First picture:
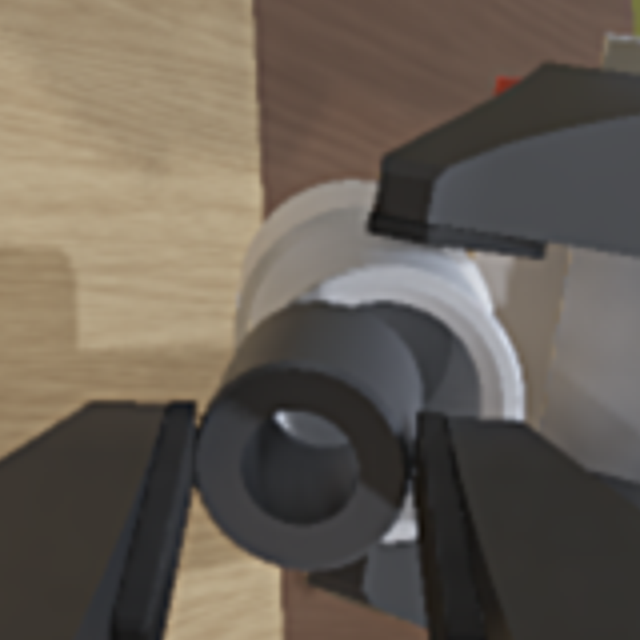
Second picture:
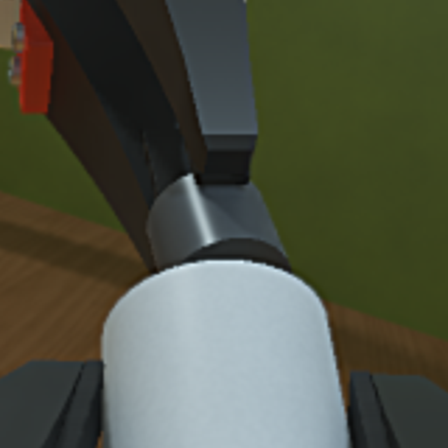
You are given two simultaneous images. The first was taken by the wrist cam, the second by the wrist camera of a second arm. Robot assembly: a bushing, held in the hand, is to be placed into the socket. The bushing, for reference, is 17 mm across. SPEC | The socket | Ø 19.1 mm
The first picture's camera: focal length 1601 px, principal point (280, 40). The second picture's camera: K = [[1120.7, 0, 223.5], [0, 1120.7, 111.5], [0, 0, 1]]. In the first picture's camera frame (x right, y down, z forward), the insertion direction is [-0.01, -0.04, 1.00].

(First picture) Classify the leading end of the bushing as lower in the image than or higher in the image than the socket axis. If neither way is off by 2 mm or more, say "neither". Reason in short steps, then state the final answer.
Leading end at (323, 396), socket at (383, 405)
Gap along the axis ≈ 12.7 mm
Pushed straight in, it lands at (319, 360)
Its miss has a component of 44.4 px up in the image
Scale that way ≈ 10.54 px/mm
Offset = 44.4 / 10.54 = 4.2 mm
=> Higher
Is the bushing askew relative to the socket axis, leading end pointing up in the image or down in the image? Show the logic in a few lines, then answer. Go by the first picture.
Leading end at (323, 396)
10 mm back along its center line: (308, 440)
If it were straight, that would be at (328, 428)
The difference has a component of 12.6 px down in the image
At about 12.4 px/mm, that's 12.6 / 12.4 = 1.0 mm
Its back end leans asin(1.0 / 10) = 6° that way, so its leading end points up in the image
=> Up
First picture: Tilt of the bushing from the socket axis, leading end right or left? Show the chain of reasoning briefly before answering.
Leading end at (323, 396)
10 mm back along its center line: (308, 440)
If it were straight, that would be at (328, 428)
The difference has a component of 19.7 px left
At about 12.52 px/mm, that's 19.7 / 12.52 = 1.6 mm
Its back end leans asin(1.6 / 10) = 9° that way, so its leading end points right
=> Right
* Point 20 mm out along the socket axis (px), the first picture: (401, 470)
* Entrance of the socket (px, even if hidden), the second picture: (215, 334)
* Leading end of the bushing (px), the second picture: (230, 289)
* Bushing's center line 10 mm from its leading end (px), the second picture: (214, 242)
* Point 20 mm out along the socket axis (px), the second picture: (203, 214)
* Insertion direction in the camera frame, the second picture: [0.08, 0.64, -0.77]
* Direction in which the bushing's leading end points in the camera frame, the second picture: [0.21, 0.52, -0.83]
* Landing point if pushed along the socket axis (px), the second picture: (239, 369)
